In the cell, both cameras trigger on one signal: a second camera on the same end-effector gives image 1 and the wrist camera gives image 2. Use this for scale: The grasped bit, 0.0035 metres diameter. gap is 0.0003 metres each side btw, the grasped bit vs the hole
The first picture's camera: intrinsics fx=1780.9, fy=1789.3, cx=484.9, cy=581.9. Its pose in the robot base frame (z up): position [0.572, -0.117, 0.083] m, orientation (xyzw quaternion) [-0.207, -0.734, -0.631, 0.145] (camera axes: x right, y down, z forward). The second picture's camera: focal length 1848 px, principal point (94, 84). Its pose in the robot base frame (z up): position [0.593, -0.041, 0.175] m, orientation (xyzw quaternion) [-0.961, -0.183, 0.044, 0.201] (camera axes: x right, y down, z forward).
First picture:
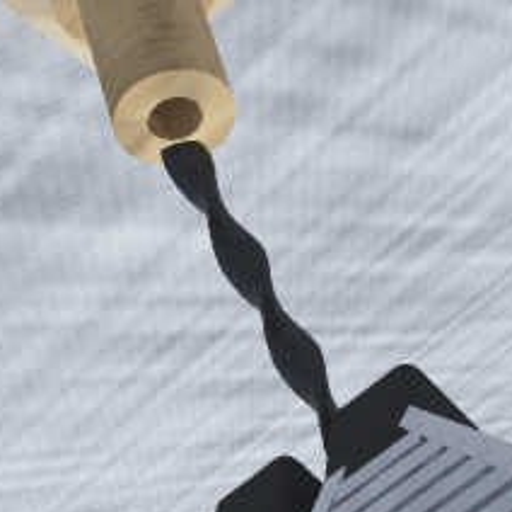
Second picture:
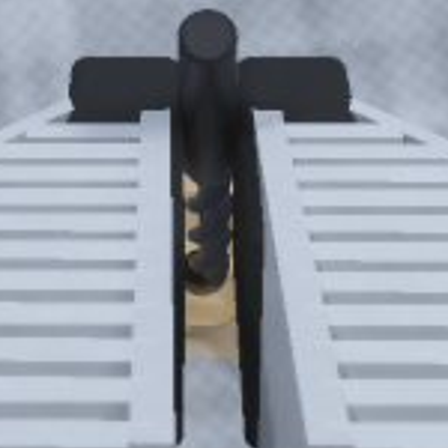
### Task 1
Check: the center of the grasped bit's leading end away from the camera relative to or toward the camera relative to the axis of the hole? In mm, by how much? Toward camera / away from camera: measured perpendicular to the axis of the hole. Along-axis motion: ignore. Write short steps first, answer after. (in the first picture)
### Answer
Leading end at (180, 148), hole at (175, 119)
Gap along the axis ≈ 2.4 mm
Pushed straight in, it lands at (173, 125)
Its miss has a component of 5.9 px away from the camera
Scale that way ≈ 10.01 px/mm
Offset = 5.9 / 10.01 = 0.6 mm
Final answer: Away, 0.6 mm
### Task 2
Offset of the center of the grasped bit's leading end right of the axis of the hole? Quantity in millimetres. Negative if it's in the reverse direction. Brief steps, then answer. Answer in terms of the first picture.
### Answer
Leading end at (180, 148), hole at (175, 119)
Gap along the axis ≈ 2.4 mm
Pushed straight in, it lands at (173, 125)
Its miss has a component of 3.5 px left
Scale that way ≈ 13.32 px/mm
Offset = 3.5 / 13.32 = 0.3 mm
Final answer: -0.3
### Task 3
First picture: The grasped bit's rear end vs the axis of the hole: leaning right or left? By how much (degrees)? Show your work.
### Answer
Leading end at (180, 148)
20 mm back along its center line: (302, 366)
If it were straight, that would be at (243, 350)
The difference has a component of 53.0 px right
At about 14.18 px/mm, that's 53.0 / 14.18 = 3.7 mm
Its rear end leans asin(3.7 / 20) = 11° that way, so its leading end points left
Final answer: Right, 11°
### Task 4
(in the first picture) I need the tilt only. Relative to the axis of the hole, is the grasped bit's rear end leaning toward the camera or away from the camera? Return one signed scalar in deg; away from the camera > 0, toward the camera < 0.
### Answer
14
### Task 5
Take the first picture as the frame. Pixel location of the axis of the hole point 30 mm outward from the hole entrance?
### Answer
(271, 428)
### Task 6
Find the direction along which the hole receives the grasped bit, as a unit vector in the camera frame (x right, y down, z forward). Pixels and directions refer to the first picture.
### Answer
[-0.30, -0.82, 0.49]
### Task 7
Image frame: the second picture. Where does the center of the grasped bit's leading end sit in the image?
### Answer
(209, 270)
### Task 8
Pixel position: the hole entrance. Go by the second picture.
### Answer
(202, 272)
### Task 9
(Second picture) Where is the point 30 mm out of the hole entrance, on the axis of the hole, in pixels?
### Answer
(212, 300)
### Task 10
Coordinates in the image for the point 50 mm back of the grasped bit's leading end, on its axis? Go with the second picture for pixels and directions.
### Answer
(207, 69)
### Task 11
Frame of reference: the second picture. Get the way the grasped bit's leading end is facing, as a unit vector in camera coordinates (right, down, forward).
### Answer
[0.06, 0.34, 0.94]
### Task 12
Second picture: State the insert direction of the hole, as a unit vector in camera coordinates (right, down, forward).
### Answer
[0.04, 0.04, 1.00]
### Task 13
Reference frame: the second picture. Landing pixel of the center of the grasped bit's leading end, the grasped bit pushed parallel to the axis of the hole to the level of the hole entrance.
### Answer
(208, 268)
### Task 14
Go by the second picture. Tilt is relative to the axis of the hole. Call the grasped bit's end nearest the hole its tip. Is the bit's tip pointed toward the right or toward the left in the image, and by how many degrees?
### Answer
Toward the right, 2°
